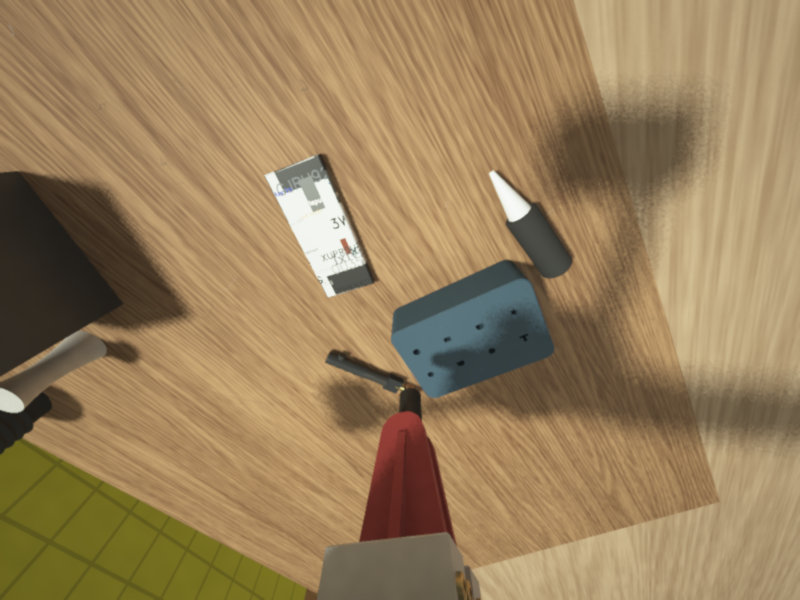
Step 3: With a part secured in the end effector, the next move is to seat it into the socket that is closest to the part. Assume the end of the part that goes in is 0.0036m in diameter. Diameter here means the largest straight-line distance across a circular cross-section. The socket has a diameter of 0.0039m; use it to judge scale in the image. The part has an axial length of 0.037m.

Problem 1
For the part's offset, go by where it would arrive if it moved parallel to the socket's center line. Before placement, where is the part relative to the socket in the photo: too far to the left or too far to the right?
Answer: It's too far to the left.
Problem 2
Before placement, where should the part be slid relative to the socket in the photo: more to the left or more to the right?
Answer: It should be slid more to the right.
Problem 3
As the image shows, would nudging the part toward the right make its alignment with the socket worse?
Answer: No
